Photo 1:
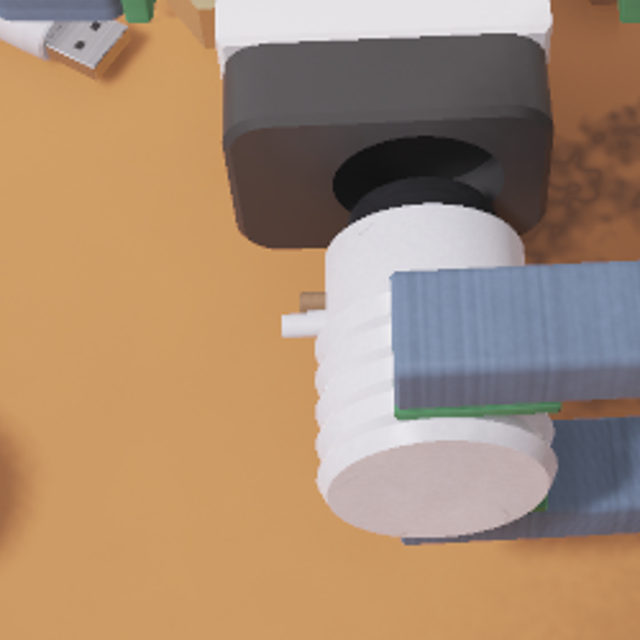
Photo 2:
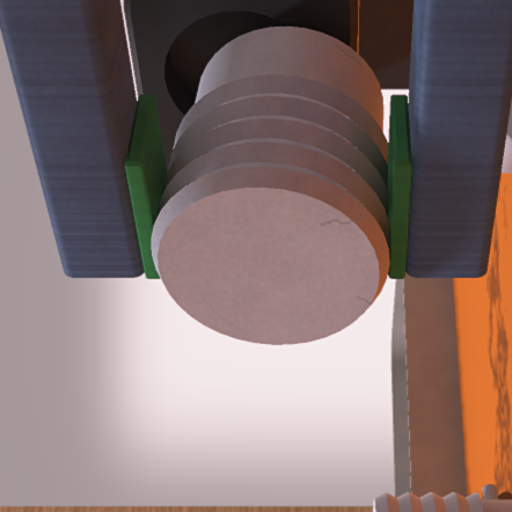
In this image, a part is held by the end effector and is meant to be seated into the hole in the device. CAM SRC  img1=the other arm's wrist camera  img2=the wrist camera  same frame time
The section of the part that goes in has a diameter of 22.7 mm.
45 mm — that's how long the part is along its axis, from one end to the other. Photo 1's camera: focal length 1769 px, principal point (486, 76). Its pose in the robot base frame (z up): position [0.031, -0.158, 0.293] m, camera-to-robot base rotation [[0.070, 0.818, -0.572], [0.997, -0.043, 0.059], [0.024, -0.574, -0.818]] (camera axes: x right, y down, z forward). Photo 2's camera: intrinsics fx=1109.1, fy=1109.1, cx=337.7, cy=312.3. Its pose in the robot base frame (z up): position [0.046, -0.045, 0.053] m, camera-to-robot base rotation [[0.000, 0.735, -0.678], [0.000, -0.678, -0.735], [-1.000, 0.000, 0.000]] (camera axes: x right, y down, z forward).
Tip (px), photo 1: (422, 217)
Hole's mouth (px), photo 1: (418, 183)
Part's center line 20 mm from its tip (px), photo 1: (429, 332)
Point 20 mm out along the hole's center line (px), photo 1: (425, 303)
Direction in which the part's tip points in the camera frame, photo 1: [-0.07, -0.79, 0.61]
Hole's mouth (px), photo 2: (241, 78)
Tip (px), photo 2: (294, 79)
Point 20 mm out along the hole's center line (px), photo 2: (234, 155)
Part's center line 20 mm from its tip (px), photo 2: (284, 156)
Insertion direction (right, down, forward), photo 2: [0.00, -0.74, 0.68]
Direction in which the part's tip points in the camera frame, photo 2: [0.05, -0.73, 0.68]
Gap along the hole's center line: 1 mm
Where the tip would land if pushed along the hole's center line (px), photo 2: (294, 76)
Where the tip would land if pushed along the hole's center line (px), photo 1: (421, 213)
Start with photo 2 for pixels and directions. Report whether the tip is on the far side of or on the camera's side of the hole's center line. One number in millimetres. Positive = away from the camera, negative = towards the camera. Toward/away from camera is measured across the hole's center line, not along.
-1
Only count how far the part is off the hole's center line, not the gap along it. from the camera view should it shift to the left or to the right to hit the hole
to the left
